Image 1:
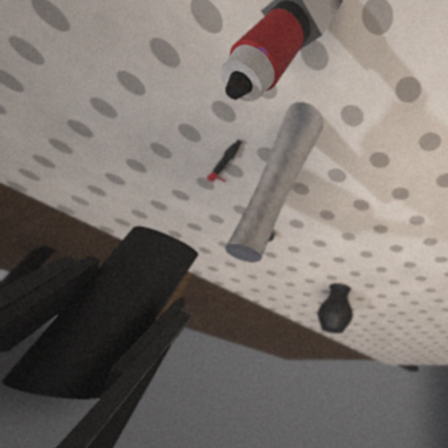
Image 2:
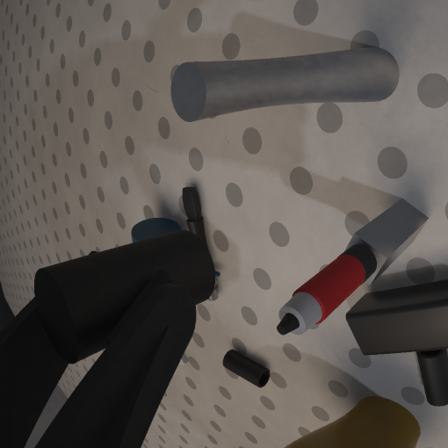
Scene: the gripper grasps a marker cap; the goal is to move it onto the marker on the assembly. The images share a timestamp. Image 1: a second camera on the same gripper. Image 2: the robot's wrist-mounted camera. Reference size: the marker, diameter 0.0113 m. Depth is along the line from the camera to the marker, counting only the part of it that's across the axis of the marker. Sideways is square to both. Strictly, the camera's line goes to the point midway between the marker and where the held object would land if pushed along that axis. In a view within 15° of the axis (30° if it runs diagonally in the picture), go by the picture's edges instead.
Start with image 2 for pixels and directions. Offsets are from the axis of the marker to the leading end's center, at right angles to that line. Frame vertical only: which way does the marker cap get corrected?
Toward the bottom
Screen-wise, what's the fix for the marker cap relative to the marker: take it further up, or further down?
Take it further down on the screen.
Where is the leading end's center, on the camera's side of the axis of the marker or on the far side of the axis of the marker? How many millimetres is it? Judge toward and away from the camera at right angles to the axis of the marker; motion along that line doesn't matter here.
camera's side, 21.4 mm
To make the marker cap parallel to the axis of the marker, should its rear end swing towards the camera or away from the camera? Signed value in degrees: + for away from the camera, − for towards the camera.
10
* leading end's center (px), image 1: (168, 241)
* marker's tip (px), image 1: (232, 93)
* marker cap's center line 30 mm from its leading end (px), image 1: (77, 361)
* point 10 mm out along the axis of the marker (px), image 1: (213, 115)
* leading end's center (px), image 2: (190, 266)
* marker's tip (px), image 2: (281, 330)
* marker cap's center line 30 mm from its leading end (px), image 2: (76, 308)
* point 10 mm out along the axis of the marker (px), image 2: (260, 348)
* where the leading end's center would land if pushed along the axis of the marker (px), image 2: (266, 224)
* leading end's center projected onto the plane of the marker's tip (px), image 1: (214, 174)
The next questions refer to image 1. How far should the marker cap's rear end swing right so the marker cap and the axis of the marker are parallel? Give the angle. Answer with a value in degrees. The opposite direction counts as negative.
2
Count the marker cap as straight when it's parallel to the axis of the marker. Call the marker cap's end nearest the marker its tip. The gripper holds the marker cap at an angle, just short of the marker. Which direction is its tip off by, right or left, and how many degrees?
Right, 2 degrees
